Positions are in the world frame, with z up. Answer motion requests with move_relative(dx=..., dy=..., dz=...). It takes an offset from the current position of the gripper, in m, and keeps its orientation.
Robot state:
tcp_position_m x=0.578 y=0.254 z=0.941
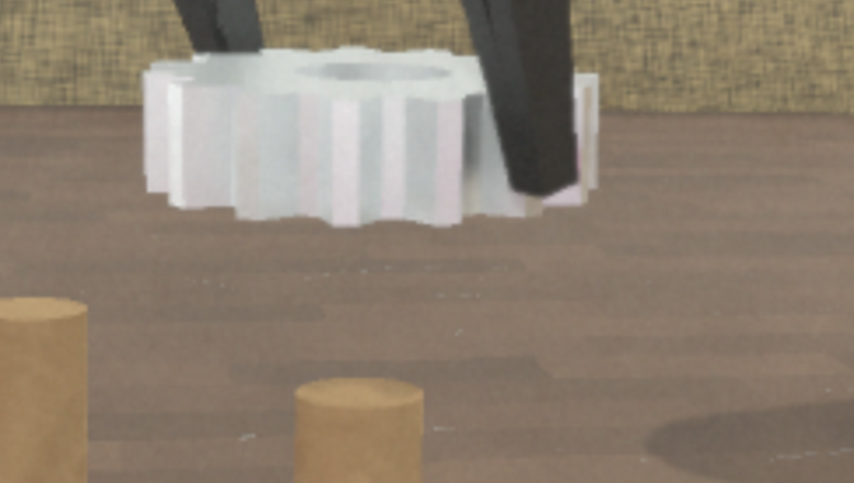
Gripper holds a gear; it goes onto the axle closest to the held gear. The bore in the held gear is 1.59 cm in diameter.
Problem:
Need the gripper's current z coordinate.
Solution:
0.941
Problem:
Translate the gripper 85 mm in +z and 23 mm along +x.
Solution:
move_relative(dx=0.023, dy=0.000, dz=0.085)
